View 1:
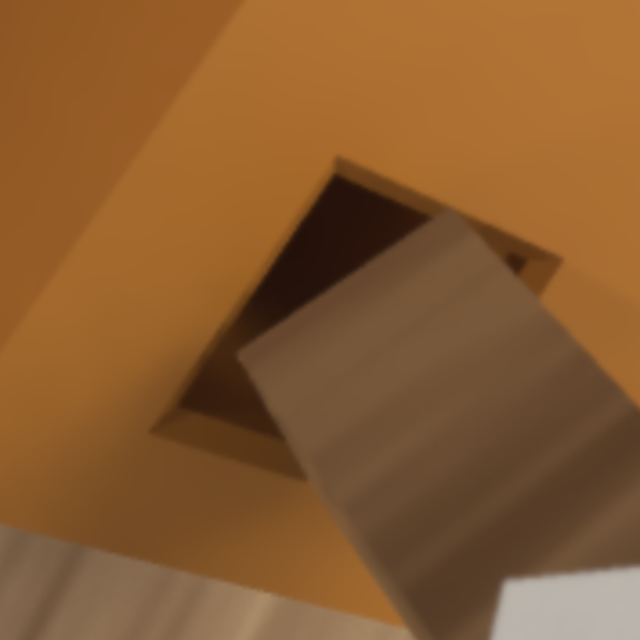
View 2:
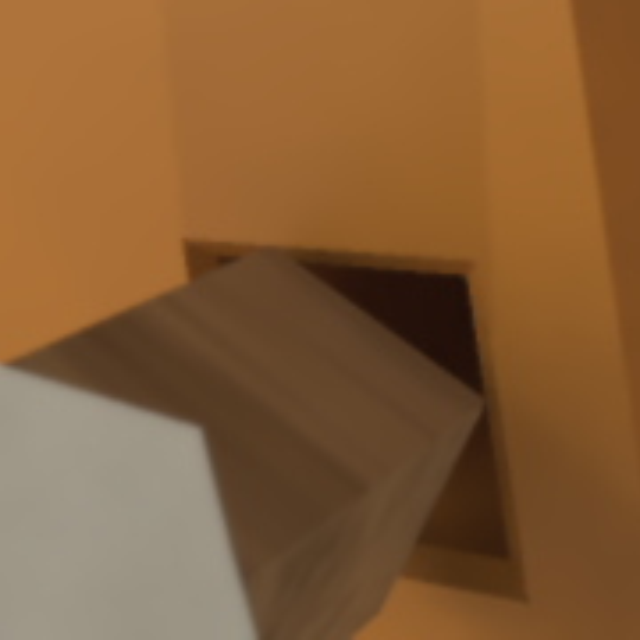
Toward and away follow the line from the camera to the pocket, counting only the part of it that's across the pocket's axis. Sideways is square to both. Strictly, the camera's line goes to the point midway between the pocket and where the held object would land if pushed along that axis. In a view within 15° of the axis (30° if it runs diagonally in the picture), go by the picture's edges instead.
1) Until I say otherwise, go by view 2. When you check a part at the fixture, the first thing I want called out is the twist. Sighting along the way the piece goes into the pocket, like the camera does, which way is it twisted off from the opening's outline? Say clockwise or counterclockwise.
clockwise
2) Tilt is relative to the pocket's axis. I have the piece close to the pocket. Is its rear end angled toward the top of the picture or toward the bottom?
Top
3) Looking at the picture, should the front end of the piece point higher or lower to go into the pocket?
higher
